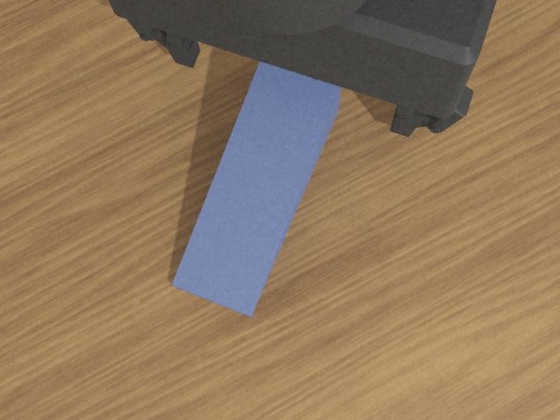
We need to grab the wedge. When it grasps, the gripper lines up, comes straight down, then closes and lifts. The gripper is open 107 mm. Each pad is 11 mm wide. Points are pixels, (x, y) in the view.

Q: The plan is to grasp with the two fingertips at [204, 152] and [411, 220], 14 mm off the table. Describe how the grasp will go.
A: It's held firmly, and lifts cleanly.
